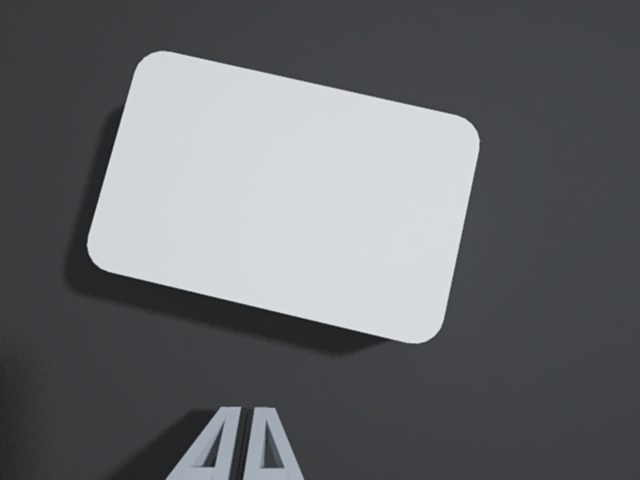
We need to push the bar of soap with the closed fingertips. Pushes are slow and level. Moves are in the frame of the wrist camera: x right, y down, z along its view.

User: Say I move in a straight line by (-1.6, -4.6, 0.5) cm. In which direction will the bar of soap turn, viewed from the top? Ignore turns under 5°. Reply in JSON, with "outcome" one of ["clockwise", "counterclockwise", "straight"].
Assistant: {"outcome": "clockwise"}

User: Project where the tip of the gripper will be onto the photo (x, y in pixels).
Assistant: (187, 224)

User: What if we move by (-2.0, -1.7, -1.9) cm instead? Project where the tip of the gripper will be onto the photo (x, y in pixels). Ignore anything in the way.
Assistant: (140, 361)

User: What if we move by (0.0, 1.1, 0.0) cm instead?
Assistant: (250, 463)

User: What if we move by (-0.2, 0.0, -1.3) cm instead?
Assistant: (232, 435)
